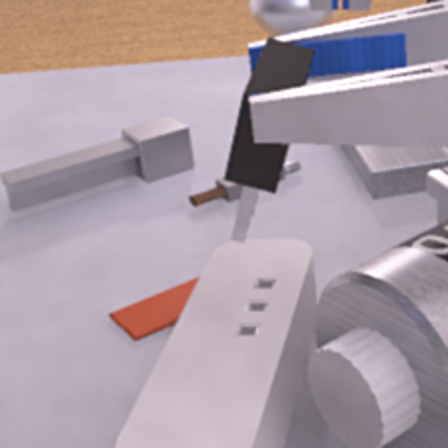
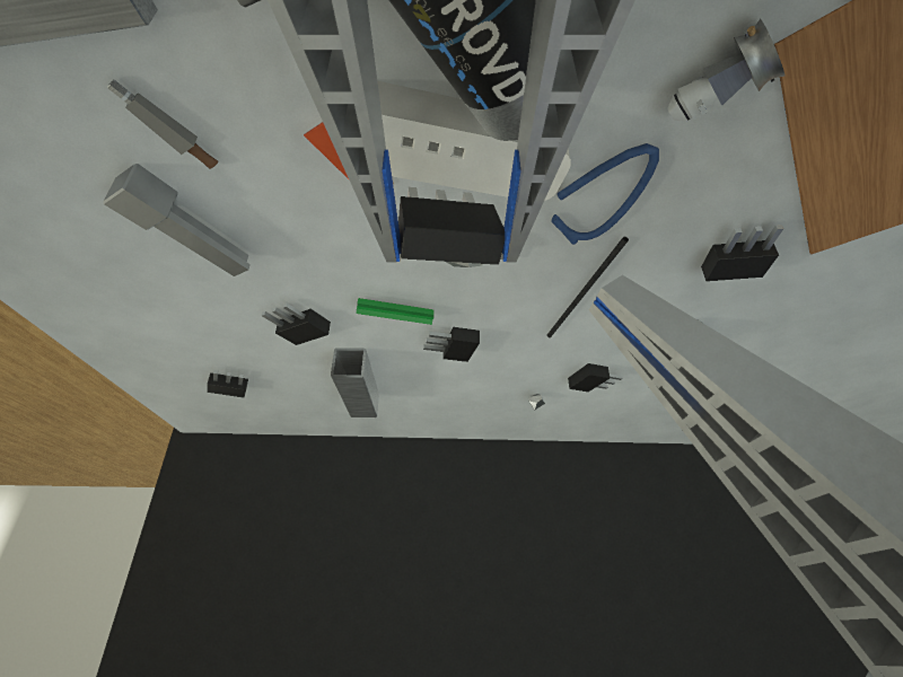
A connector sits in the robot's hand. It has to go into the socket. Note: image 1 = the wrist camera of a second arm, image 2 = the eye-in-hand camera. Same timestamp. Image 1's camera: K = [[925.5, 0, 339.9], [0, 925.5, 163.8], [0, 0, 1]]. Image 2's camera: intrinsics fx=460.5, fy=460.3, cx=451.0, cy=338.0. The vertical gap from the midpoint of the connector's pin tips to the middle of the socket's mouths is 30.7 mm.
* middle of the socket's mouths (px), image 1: x=256, y=305
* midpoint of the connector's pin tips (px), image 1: x=246, y=214
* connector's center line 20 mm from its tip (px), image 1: x=262, y=150
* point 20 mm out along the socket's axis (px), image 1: x=248, y=243
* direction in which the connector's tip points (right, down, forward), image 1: [-0.25, 0.84, 0.48]
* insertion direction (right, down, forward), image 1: [0.07, 0.92, 0.40]
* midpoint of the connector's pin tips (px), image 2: x=439, y=193
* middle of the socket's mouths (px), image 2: x=433, y=147
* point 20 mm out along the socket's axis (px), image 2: x=432, y=177
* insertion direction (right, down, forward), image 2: [0.00, -0.87, 0.50]
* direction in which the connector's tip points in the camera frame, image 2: [-0.14, -0.67, 0.73]
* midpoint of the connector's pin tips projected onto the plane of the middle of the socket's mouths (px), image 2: x=440, y=146
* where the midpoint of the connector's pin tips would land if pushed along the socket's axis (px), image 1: x=258, y=311
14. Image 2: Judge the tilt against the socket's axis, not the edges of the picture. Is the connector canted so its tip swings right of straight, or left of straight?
Left
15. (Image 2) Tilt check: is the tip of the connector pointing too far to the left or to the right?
left
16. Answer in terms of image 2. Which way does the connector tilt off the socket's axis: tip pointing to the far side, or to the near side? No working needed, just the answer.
far side
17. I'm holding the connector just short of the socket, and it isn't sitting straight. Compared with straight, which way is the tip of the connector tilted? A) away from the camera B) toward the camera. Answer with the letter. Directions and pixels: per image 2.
A
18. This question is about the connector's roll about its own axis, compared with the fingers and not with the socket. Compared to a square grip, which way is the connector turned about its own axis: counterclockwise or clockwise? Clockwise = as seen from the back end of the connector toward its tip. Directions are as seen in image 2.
clockwise
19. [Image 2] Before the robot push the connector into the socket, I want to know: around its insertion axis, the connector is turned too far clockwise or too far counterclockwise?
Too far counterclockwise
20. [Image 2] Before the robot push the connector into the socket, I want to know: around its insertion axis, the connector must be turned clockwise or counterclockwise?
Clockwise
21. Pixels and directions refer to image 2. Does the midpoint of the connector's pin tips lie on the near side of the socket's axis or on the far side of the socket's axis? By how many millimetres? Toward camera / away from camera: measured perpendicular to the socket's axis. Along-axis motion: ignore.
0.8 mm to the near side
